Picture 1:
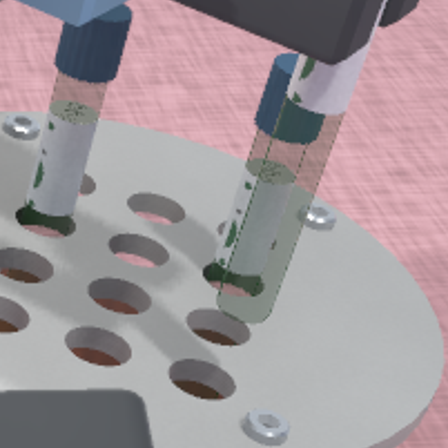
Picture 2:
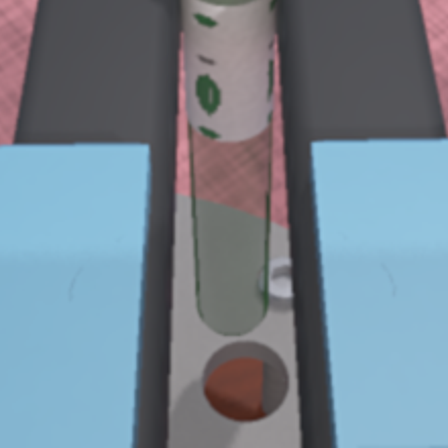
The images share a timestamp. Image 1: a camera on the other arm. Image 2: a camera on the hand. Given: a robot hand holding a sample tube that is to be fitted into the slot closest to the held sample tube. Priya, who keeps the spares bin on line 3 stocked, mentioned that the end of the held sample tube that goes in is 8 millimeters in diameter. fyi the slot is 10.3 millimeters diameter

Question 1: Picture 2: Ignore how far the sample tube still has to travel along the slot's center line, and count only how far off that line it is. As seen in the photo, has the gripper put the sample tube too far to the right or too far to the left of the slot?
It has put it too far to the left.
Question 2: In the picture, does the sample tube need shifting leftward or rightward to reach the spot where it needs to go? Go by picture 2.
It needs shifting rightward.
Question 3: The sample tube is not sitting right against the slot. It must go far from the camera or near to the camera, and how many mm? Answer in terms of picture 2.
Near to the camera, by 1.8 mm.
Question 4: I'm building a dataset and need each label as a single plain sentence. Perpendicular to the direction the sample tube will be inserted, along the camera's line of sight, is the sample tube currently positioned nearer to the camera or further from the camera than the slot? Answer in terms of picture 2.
It is positioned further from the camera.
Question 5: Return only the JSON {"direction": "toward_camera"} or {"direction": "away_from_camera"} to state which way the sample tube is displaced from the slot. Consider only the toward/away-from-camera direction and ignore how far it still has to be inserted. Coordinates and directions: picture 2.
{"direction": "away_from_camera"}
